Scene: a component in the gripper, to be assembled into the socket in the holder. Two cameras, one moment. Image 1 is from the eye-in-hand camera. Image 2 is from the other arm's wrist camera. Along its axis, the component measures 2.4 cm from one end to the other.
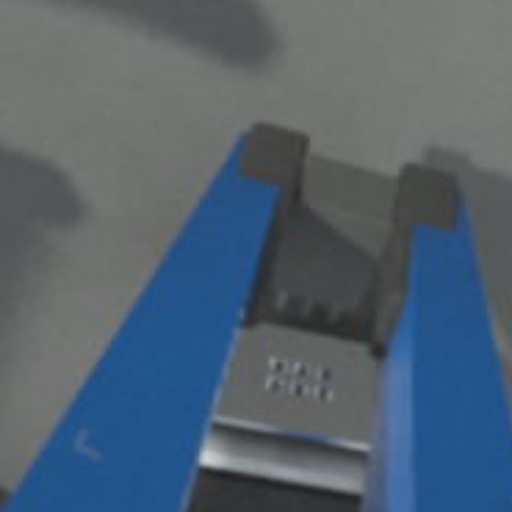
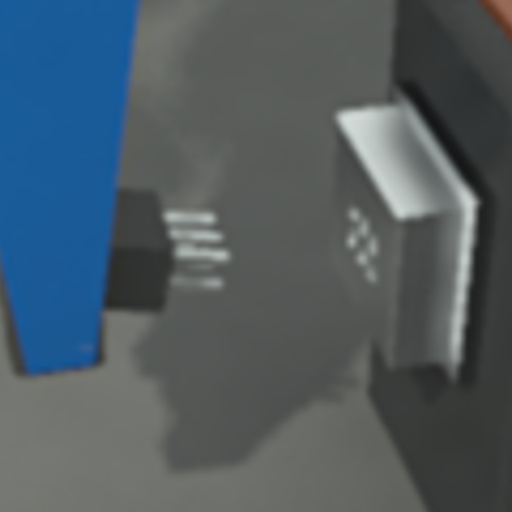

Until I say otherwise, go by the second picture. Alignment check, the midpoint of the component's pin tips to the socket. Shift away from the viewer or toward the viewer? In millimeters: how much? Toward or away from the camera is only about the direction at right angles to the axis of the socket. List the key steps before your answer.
The second picture: tip at (216, 254), socket at (362, 239)
The first picture: tip at (306, 302), socket at (301, 379)
Let g be the gap along the axis, d the offset away from the second picture's camera, and s the offset downward in the second picture
s ≈ -0.4 mm
In the second picture it looks 15.5 mm out along the axis: 0.96 g + 0.28 d = 15.5
In the first picture it looks -2.5 mm across the axis (right is positive): 0.76 d - 0.65 s = -2.5
Solving: g = 17.2 mm, d = -3.6 mm
=> 3.6 mm away
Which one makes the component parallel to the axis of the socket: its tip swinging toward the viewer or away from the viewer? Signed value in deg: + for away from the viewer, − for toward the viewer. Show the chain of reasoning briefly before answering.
If it were straight, the component would be seen about 78° from end-on
It's seen about 73° from end-on
Its rear end leans 78 - 73 = 5° toward the viewer, so its tip points away from the viewer
=> -5
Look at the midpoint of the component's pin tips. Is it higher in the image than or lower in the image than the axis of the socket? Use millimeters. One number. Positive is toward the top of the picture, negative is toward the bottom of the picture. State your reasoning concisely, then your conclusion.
Tip at (216, 254), socket at (362, 239)
Gap along the axis ≈ 17.1 mm
Pushed straight in, it lands at (370, 235)
Its miss has a component of 3.2 px toward the top of the picture
Scale that way ≈ 9.22 px/mm
Offset = 3.2 / 9.22 = 0.3 mm
=> 0.3
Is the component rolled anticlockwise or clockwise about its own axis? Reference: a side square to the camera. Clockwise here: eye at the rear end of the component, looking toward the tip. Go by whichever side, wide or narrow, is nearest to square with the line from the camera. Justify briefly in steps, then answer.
Across its tip, its midline runs from (212, 272) to (220, 236)
Square to the camera, that would run from (215, 276) to (217, 233)
So it's rolled about 33° clockwise
=> Clockwise
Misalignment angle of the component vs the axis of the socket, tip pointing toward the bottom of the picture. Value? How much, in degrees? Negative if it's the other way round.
10
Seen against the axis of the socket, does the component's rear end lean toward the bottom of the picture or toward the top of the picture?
Up
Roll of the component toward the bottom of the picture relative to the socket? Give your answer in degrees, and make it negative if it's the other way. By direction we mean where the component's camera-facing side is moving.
2
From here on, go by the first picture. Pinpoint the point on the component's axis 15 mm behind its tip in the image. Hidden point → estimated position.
(333, 234)
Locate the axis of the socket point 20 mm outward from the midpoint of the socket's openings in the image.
(333, 279)
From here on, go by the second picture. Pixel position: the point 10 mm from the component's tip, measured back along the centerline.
(125, 249)
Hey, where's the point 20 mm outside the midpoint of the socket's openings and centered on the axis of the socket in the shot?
(184, 262)
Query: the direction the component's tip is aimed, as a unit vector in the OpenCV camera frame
[0.97, 0.03, 0.25]
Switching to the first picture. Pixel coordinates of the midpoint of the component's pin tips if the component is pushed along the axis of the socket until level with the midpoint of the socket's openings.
(280, 387)
